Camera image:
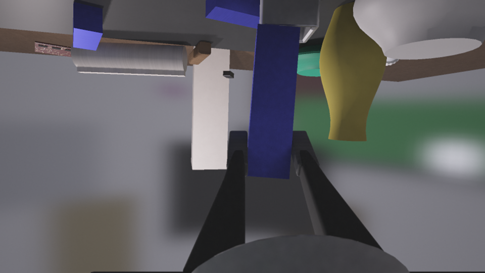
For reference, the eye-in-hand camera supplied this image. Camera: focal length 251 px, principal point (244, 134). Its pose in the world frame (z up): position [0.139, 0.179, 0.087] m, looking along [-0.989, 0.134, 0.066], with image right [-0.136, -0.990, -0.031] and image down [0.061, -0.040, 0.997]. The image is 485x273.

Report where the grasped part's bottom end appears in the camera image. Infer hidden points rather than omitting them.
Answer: (276, 34)

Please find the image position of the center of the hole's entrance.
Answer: (286, 34)

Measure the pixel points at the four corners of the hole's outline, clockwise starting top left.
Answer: (267, 26), (312, 27), (302, 41), (263, 40)

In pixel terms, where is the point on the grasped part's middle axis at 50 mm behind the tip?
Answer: (268, 132)

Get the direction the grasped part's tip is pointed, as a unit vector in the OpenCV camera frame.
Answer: [0.08, -1.00, 0.03]

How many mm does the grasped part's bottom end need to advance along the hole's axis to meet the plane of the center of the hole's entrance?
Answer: 2.8 mm

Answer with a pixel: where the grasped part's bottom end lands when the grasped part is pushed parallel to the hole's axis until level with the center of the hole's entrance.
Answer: (276, 28)

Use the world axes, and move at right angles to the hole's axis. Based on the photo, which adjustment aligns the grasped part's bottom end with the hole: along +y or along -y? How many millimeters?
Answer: -y, 5.1 mm

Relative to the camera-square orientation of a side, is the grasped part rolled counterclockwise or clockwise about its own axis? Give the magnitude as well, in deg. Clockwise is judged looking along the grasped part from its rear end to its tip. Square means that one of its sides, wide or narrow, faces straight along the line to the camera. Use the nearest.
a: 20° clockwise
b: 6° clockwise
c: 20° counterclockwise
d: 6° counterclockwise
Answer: b

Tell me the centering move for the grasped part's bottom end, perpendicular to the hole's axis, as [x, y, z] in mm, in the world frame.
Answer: [-9.3, -5.1, 0.0]

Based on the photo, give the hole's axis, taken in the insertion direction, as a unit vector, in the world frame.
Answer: [0.00, 0.00, -1.00]

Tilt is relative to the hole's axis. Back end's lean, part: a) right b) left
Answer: b

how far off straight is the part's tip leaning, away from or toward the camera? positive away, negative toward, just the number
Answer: +6°

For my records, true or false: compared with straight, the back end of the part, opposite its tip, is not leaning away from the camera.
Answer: True

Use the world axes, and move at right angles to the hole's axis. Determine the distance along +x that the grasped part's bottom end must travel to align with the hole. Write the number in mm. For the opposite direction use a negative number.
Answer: -9.3

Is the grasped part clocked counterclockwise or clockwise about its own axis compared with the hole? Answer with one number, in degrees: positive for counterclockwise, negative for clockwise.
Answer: 0

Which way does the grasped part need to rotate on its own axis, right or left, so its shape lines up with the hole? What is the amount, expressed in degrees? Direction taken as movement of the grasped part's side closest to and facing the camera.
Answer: 0°

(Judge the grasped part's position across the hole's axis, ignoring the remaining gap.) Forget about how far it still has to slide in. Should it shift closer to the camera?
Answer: No

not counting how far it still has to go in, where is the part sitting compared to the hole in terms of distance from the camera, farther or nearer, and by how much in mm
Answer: nearer, 9.3 mm
